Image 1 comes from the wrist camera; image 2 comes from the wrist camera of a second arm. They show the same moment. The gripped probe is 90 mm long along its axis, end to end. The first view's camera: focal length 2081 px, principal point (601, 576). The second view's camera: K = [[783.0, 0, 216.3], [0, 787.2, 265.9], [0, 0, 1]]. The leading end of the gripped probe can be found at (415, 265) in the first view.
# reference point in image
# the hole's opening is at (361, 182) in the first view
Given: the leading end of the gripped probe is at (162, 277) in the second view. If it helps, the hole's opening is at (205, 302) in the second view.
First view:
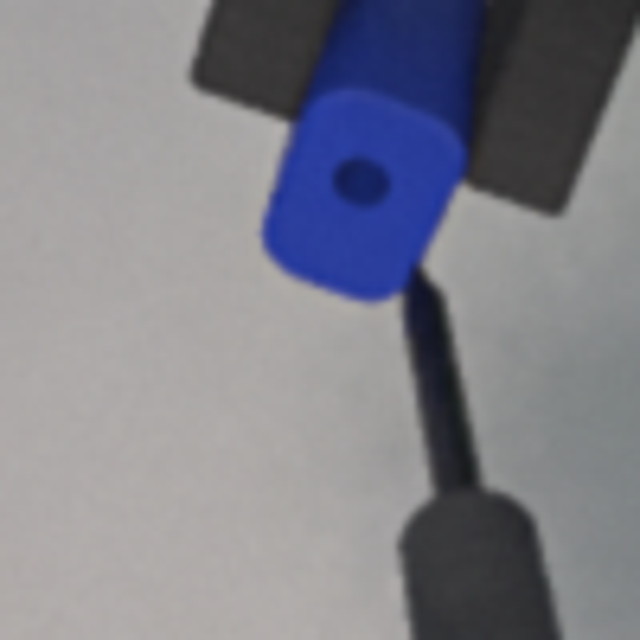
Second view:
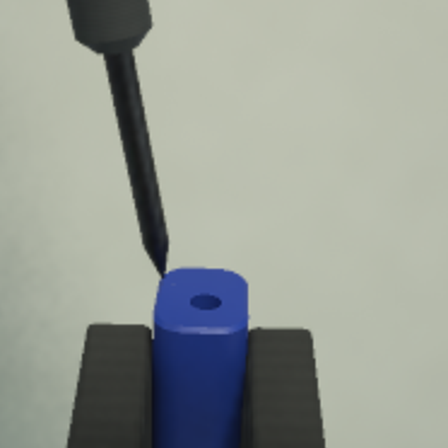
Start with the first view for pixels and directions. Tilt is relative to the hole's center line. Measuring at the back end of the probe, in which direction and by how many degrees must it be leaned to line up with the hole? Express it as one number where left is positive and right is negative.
+11°
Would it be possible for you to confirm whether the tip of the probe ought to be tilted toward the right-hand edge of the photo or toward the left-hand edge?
It ought to be tilted toward the right-hand edge.
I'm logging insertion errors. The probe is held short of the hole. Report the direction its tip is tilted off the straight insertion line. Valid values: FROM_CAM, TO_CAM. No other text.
FROM_CAM
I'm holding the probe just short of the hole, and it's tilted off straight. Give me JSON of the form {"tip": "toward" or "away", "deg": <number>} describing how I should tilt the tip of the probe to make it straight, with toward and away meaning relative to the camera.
{"tip": "toward", "deg": 3}
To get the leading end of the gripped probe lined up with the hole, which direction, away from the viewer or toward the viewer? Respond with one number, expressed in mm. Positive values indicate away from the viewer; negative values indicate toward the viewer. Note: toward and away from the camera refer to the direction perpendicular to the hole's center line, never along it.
-5.7
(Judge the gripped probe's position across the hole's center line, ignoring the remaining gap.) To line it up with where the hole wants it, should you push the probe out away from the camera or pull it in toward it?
Pull in
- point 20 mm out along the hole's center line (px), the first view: (330, 330)
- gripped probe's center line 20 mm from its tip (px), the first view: (444, 414)
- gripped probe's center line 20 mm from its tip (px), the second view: (136, 146)
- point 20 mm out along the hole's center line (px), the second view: (211, 162)
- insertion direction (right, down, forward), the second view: [-0.04, 0.90, 0.44]
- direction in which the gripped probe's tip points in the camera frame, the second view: [0.13, 0.85, 0.51]
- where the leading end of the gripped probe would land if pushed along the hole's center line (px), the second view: (162, 284)
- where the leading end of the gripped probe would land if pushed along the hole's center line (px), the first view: (417, 257)
